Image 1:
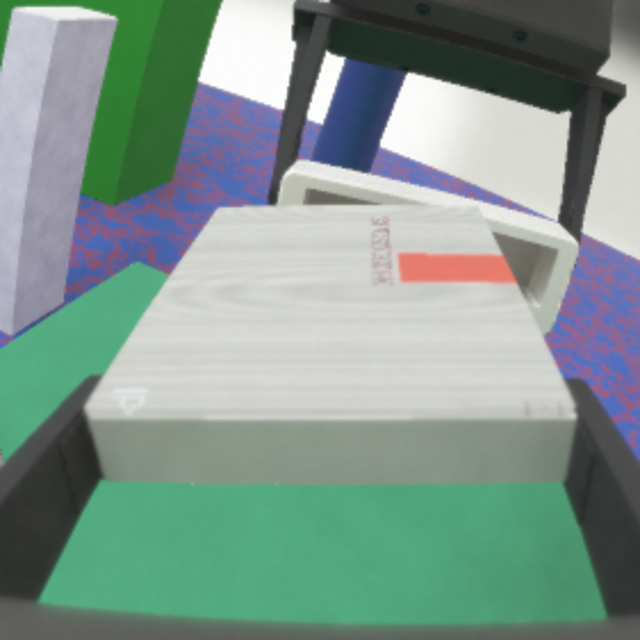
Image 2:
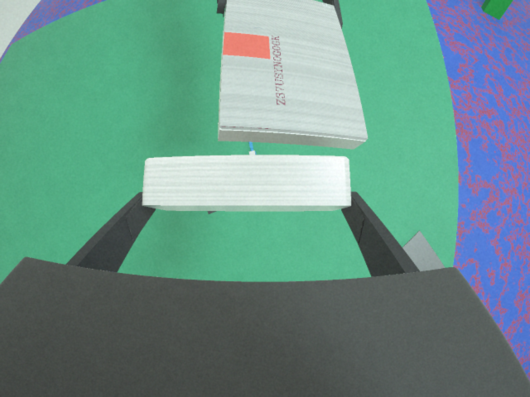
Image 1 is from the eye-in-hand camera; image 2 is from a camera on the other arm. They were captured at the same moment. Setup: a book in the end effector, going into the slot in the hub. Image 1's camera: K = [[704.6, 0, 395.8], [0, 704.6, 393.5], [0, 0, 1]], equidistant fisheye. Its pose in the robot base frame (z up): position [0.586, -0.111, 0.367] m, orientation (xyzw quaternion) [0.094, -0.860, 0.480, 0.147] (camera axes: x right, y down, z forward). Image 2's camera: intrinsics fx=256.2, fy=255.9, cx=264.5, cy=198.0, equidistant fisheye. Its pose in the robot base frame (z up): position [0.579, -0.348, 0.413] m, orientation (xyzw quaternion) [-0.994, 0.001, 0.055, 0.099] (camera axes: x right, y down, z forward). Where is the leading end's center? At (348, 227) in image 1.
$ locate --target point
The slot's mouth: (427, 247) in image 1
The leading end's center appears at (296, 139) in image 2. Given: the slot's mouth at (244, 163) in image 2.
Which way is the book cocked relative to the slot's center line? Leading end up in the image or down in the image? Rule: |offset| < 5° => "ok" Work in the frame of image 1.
ok
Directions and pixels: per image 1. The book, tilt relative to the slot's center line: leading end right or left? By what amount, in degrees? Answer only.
1° left
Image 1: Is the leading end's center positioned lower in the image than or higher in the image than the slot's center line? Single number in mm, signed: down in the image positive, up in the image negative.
-9.0
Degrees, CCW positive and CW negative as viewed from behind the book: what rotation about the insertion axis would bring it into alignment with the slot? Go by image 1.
-13°
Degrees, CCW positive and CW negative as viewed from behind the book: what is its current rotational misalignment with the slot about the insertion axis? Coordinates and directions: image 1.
13°
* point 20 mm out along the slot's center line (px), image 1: (431, 267)
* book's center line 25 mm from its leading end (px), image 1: (344, 257)
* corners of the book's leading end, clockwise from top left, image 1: (221, 209), (475, 208), (473, 247), (224, 248)
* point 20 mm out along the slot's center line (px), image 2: (245, 123)
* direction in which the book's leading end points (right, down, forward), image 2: [0.04, 0.98, -0.18]
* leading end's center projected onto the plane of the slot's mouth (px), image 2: (297, 161)
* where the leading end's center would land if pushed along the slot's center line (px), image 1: (350, 218)
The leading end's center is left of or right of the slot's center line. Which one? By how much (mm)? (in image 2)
24.3 mm right
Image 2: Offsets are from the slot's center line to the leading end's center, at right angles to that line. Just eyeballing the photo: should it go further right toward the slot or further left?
It should go further left.
